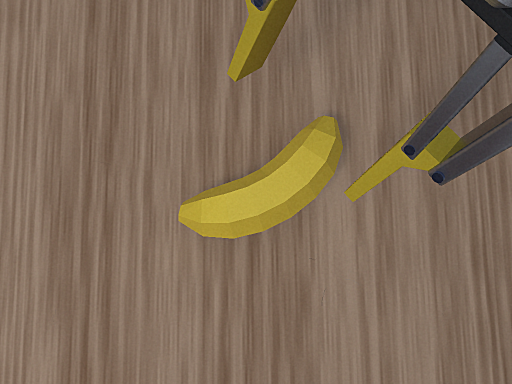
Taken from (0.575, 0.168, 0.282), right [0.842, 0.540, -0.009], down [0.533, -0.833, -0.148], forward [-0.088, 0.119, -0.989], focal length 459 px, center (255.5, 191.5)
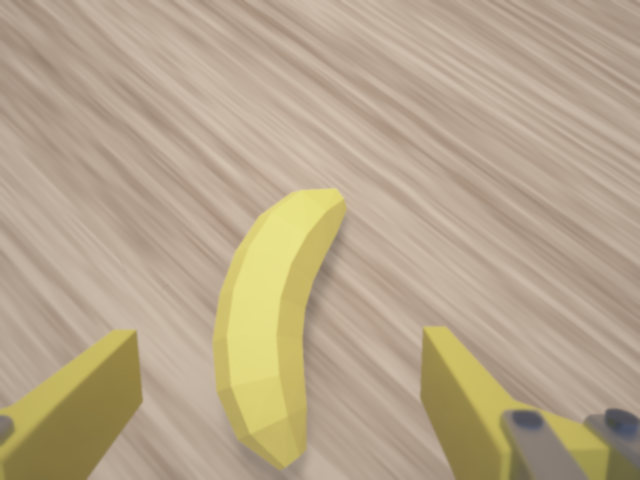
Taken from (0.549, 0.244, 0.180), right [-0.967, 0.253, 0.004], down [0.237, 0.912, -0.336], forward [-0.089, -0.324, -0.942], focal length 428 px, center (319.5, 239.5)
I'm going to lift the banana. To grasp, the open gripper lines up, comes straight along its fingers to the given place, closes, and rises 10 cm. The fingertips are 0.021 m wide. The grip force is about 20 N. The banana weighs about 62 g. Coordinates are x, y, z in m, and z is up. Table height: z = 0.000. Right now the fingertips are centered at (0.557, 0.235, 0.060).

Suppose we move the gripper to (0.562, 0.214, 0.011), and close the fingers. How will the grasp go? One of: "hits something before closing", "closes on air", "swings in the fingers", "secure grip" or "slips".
secure grip

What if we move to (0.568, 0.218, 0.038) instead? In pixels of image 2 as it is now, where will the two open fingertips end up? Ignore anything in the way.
(124, 329) and (355, 327)

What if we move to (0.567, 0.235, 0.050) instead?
(116, 378) and (379, 375)

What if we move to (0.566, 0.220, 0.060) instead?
(101, 323) and (373, 320)

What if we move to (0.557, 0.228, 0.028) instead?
(174, 352) and (393, 349)

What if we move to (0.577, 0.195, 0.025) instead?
(109, 277) and (313, 276)

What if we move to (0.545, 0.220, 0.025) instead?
(205, 322) and (417, 320)

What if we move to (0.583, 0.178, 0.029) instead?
(84, 238) and (286, 236)
